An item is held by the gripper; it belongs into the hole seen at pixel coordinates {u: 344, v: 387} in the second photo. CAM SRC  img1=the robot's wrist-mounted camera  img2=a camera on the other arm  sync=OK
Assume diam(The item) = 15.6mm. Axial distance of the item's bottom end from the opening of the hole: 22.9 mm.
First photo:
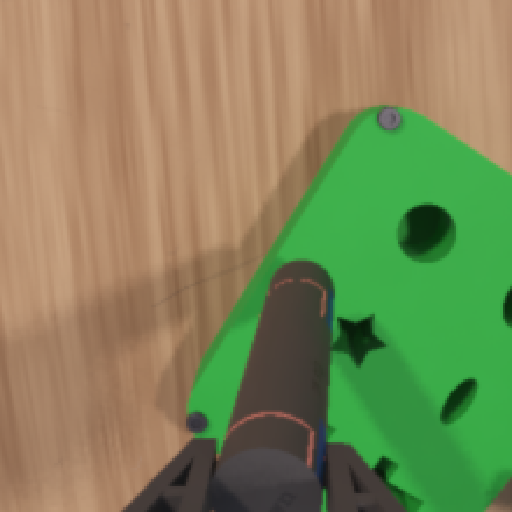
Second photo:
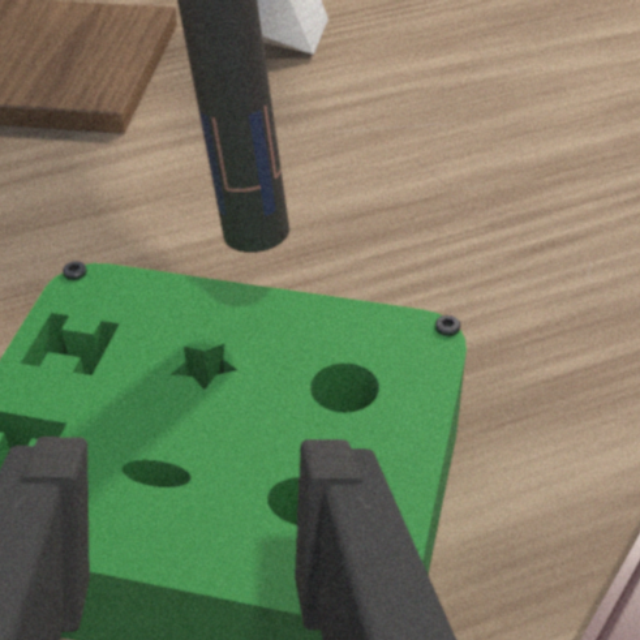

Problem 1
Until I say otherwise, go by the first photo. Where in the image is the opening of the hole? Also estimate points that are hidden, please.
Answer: [426, 233]
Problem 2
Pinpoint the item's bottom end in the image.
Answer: [301, 291]
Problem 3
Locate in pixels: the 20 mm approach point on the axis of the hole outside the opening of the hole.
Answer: [439, 247]
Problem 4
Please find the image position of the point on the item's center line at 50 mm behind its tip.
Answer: [288, 369]
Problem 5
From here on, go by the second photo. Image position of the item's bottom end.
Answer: [256, 232]
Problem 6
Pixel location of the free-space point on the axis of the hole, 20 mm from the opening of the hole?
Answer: [344, 323]
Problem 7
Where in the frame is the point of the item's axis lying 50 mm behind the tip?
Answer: [222, 28]
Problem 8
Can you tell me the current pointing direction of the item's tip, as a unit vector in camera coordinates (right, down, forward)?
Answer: [0.11, 0.72, 0.68]
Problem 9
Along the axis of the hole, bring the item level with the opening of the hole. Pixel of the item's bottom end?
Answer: [261, 306]
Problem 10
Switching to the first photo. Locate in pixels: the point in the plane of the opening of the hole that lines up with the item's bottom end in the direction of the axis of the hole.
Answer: [300, 271]
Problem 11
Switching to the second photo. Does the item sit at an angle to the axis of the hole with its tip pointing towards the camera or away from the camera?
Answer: towards
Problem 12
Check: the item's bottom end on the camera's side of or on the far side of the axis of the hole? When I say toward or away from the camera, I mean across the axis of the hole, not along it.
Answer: far side
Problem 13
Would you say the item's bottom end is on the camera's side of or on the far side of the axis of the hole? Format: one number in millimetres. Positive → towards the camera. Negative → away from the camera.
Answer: -28.8
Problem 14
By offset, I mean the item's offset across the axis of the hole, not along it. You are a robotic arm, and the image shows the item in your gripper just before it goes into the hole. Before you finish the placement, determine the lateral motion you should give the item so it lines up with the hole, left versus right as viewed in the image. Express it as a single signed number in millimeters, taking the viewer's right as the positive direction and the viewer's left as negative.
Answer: +18.9 mm
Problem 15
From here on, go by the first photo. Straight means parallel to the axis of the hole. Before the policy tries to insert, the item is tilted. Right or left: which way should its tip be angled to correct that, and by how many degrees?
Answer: Left, 4 degrees
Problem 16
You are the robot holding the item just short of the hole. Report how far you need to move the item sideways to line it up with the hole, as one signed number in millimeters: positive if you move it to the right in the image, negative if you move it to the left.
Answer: +32.8 mm
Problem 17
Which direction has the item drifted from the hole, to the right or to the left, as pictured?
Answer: It has drifted to the left.
